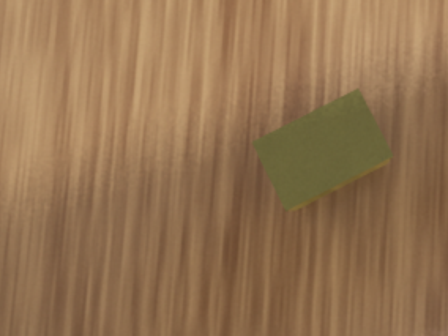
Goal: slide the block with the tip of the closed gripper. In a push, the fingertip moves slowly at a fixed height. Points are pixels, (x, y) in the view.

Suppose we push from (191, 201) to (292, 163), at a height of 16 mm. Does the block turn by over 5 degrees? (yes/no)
no
